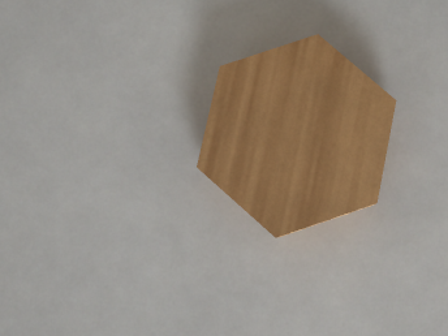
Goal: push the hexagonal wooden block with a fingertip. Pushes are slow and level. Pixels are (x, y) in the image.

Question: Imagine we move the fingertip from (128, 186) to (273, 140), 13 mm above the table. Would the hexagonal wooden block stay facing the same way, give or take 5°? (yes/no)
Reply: yes
